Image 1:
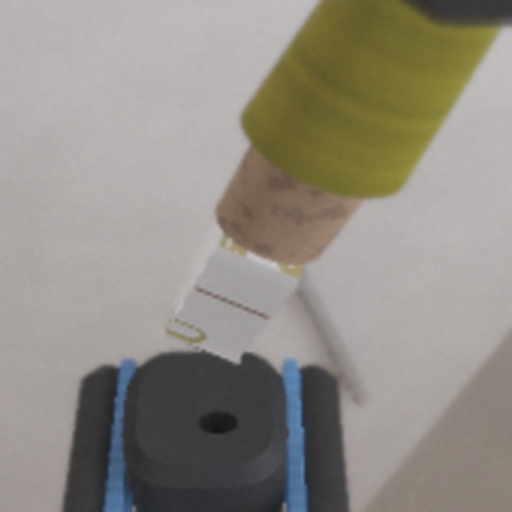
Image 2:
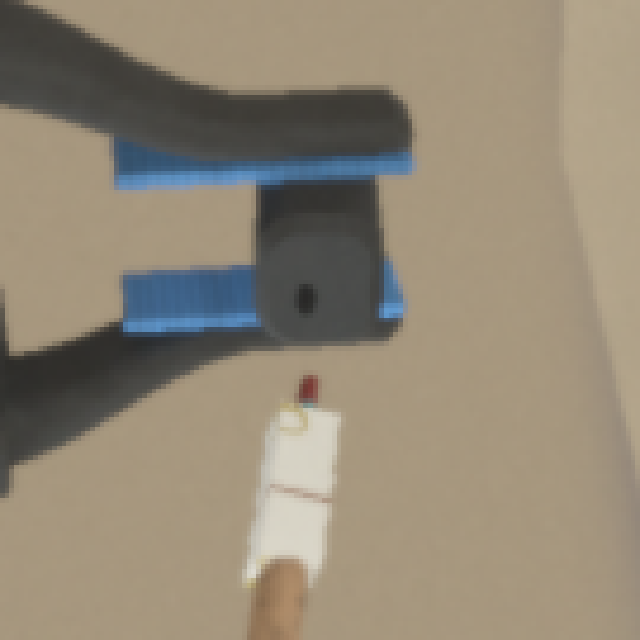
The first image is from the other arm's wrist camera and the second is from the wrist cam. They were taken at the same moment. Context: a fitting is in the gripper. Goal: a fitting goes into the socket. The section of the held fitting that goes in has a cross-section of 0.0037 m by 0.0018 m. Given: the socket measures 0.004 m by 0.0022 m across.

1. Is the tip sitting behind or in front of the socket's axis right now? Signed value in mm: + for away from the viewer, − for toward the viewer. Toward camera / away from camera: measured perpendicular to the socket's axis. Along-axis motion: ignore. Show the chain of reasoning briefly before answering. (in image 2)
Image 2: tip at (308, 384), socket at (306, 299)
Image 1: tip at (197, 338), socket at (218, 422)
Let g be the gap along the axis, d the offset away from image 2's camera, and s the offset to the right in image 2
s ≈ 0.0 mm
In image 2 it looks 8.2 mm out along the axis: 0.56 g + 0.83 d = 8.2
In image 1 it looks -1.5 mm across the axis (right is positive): 1.0 d + 0.02 s = -1.5
Solving: g = 16.9 mm, d = -1.5 mm
Final answer: -1.5
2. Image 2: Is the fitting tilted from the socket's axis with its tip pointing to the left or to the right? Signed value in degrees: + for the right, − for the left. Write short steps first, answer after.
Tip at (308, 384)
20 mm back along its center line: (283, 565)
If it were straight, that would be at (312, 527)
The difference has a component of 31.1 px to the left
At about 11.55 px/mm, that's 31.1 / 11.55 = 2.7 mm
Its back end leans asin(2.7 / 20) = 8° that way, so its tip points to the right
Final answer: 8
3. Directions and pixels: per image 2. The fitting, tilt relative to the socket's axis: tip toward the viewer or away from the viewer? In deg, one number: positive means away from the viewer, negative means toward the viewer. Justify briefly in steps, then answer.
If it were straight, the fitting would be seen about 37° from end-on
It's seen about 53° from end-on
Its back end leans 53 - 37 = 16° away from the viewer, so its tip points toward the viewer
Final answer: -16
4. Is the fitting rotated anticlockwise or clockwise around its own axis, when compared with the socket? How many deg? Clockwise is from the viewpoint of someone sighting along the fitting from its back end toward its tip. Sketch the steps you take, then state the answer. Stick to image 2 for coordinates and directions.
Across its tip, its midline runs from (299, 382) to (317, 387)
Matched to the socket, that would run from (299, 383) to (318, 385)
So it's rolled about 15° clockwise
Final answer: clockwise, 15°
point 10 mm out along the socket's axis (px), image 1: (216, 374)
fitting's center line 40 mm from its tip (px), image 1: (366, 82)
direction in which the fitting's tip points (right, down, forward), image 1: [-0.27, 0.62, 0.74]
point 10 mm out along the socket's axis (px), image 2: (307, 355)
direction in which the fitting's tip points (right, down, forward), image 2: [0.12, -0.79, 0.61]
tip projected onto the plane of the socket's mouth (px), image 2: (306, 287)
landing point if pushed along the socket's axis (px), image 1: (202, 423)
